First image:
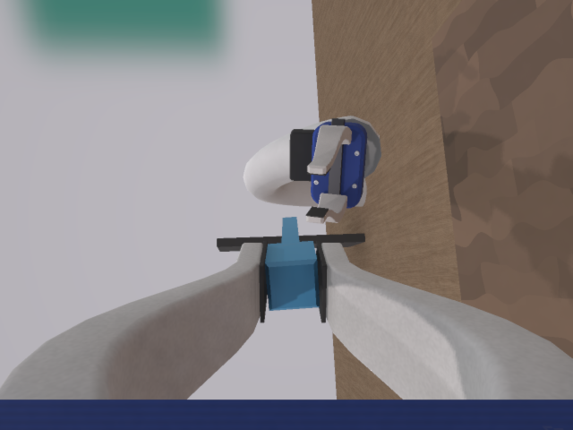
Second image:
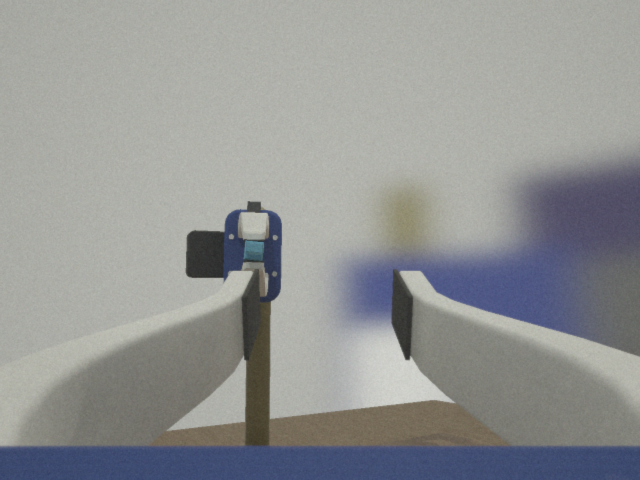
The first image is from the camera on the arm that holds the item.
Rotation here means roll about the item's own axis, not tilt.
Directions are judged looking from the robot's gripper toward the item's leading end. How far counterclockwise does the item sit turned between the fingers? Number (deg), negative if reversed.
+4
